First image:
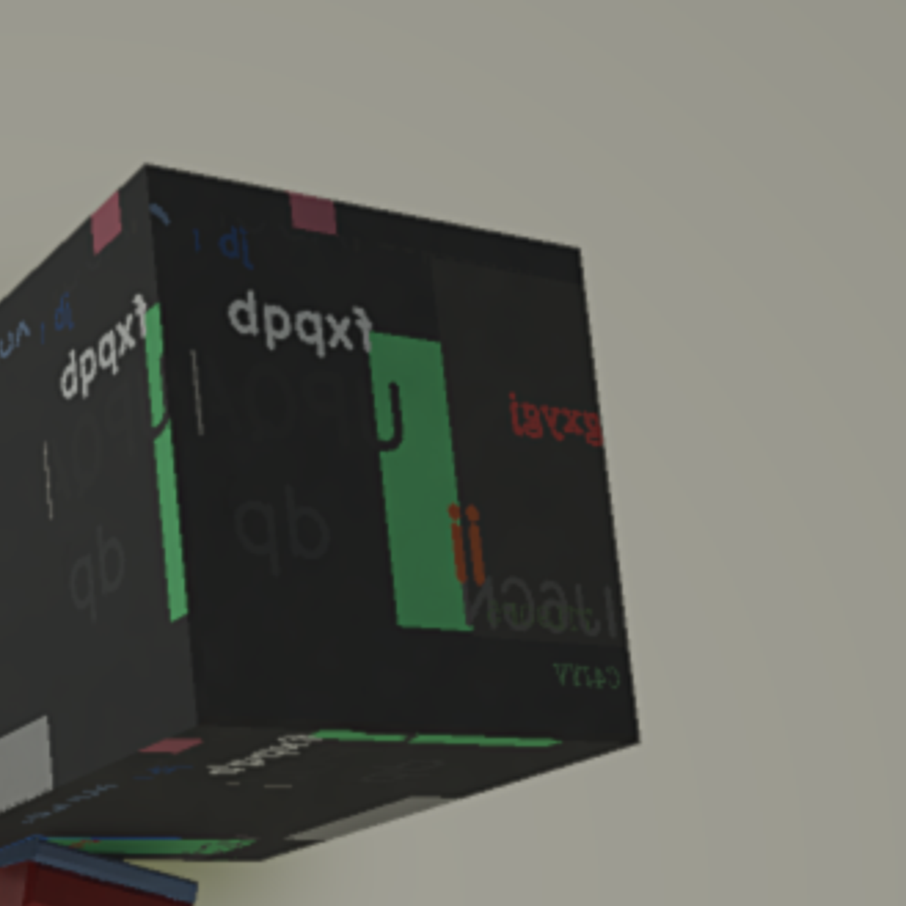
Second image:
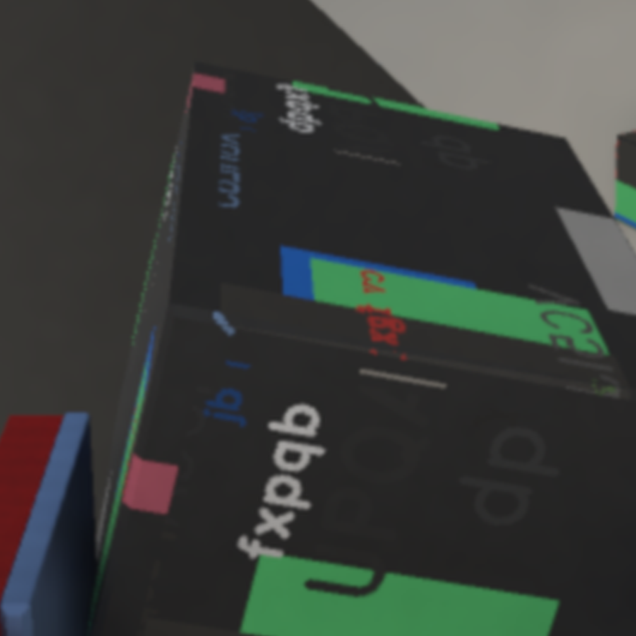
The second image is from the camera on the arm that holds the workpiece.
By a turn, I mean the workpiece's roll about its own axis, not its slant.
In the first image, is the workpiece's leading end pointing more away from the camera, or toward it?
Toward
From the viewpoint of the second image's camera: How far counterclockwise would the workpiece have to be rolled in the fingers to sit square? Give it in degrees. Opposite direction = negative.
14
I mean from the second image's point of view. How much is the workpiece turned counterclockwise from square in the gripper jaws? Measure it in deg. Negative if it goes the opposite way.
-14
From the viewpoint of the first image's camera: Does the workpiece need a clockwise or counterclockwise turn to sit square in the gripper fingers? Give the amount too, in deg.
Clockwise, 14 deg
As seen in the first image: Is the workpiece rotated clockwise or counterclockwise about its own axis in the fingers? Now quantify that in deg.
Counterclockwise, 14 deg
